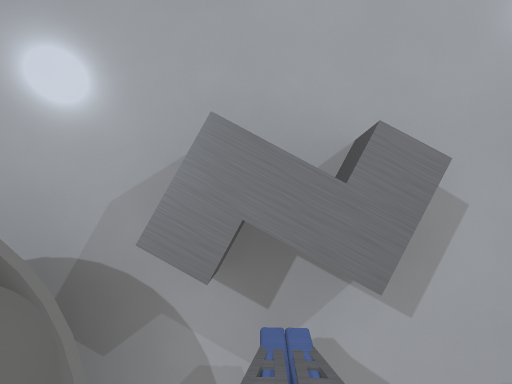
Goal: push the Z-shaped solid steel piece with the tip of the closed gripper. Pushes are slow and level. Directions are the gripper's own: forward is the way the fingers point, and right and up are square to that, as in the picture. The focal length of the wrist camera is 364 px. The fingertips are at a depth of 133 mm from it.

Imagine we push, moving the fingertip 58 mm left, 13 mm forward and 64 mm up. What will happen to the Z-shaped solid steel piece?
It slides, and turns clockwise by about 55° (seen from above).

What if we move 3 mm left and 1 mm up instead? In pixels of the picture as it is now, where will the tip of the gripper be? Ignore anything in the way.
[274, 341]

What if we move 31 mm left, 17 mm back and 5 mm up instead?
[190, 356]

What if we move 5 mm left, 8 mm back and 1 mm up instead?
[272, 353]
